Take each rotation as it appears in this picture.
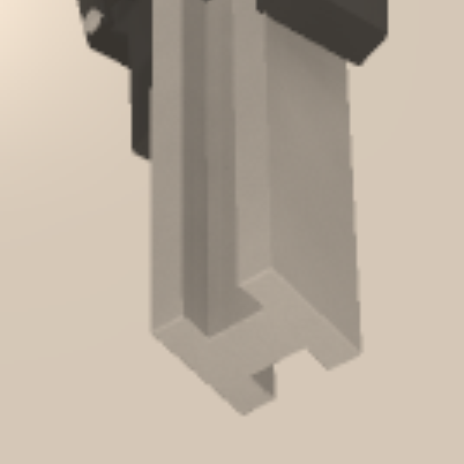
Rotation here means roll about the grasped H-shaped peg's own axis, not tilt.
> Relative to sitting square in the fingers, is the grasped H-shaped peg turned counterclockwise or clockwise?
clockwise
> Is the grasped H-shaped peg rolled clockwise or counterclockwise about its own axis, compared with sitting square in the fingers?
clockwise
